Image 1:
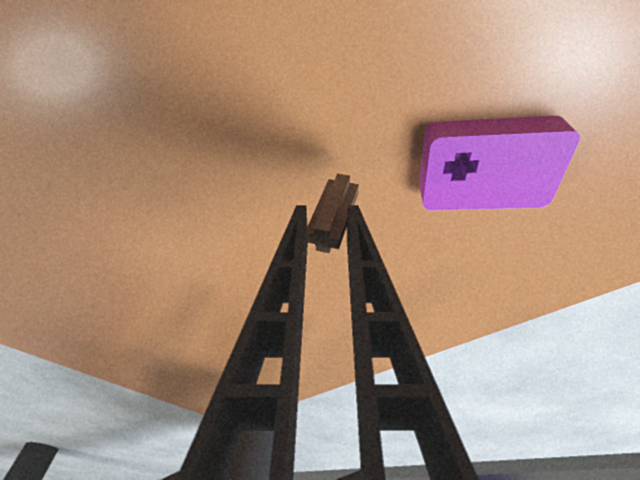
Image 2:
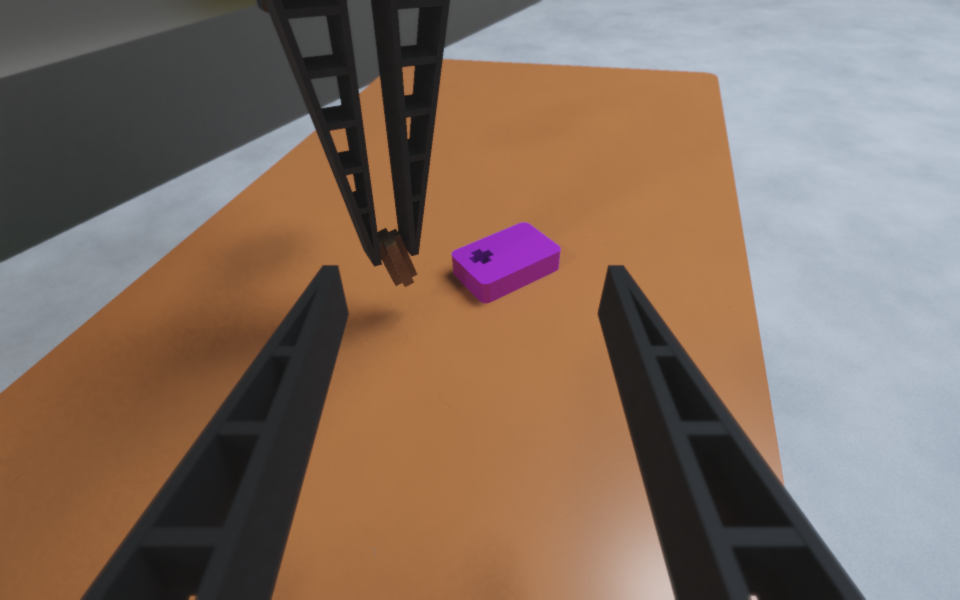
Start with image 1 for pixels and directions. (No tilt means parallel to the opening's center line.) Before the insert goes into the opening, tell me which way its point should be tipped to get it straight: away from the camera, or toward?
Away
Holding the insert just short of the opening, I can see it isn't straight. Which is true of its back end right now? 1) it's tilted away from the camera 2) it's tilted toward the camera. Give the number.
1
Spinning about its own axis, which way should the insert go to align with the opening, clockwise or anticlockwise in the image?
It should go anticlockwise.
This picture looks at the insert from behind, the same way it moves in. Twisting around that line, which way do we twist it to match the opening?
Counterclockwise.
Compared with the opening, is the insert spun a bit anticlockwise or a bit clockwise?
clockwise
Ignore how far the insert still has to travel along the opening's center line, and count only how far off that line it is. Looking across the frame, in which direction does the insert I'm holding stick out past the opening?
To the left.
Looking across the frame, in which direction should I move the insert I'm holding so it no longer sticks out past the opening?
To the right.
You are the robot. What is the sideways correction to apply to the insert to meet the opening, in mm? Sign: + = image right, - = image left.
+42 mm
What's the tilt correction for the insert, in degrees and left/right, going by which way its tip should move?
14° left
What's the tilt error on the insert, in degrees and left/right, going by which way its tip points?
14° right
